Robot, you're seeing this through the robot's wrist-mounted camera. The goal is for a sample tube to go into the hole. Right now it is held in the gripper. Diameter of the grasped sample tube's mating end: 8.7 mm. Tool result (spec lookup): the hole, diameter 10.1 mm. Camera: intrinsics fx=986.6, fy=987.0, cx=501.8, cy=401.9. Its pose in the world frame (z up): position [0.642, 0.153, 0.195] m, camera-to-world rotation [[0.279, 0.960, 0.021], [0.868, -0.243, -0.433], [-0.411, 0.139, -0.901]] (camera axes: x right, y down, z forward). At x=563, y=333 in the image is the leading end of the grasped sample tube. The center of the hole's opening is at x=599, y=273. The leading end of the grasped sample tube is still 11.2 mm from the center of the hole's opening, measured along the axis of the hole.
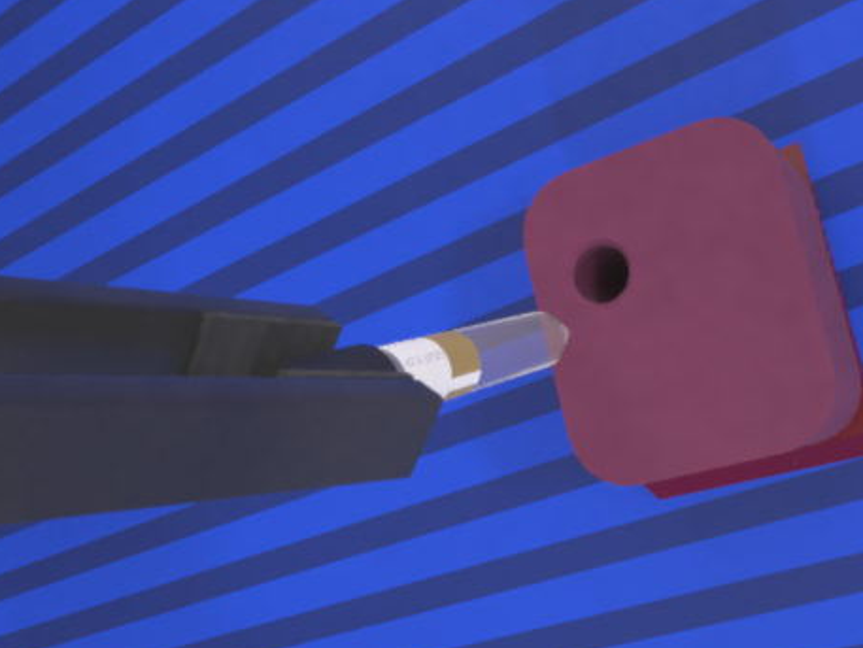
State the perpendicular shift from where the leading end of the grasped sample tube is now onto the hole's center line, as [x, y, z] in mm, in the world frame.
[-9.7, 4.4, -1.3]
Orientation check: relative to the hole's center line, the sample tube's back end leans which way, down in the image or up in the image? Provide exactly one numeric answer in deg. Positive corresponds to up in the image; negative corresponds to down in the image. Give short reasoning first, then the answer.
Tip at x=563, y=333
30 mm back along its center line: x=458, y=362
If it were straight, that would be at x=475, y=321
The difference has a component of 43.6 px down in the image
At about 7.48 px/mm, that's 43.6 / 7.48 = 5.8 mm
Its back end leans asin(5.8 / 30) = 11° that way, so its tip points up in the image
Answer: -11
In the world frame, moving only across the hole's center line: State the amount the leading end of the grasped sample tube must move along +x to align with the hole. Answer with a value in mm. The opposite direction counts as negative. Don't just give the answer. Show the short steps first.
Move down in the image ≈ -10.7 mm, along [0.88, -0.46, 0.12]
Move farther from the camera ≈ 0.6 mm, along [-0.46, -0.89, -0.06]
x: -10.7 × 0.88 + 0.6 × -0.46 = -9.7 mm
Answer: -9.7
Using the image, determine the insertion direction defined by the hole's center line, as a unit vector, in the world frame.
[0.13, 0.00, -0.99]
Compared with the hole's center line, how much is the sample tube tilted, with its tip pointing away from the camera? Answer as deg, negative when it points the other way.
-3
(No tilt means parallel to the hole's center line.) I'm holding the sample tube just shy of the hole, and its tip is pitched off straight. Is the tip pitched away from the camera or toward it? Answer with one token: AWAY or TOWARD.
TOWARD
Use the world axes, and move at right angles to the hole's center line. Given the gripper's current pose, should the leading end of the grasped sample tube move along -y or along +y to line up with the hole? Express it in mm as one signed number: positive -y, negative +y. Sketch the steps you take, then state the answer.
Move down in the image ≈ -10.7 mm, along [0.88, -0.46, 0.12]
Move farther from the camera ≈ 0.6 mm, along [-0.46, -0.89, -0.06]
y: -10.7 × -0.46 + 0.6 × -0.89 = 4.4 mm
Answer: -4.4
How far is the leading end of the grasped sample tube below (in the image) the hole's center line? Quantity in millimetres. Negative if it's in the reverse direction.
+10.7
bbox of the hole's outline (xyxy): [571, 243, 627, 303]
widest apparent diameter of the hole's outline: 60 px
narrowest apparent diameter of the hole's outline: 55 px
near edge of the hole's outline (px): x=626, y=279
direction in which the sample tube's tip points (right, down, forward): [0.52, -0.19, 0.83]
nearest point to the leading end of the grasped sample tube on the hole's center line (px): x=574, y=266
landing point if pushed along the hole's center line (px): x=588, y=336
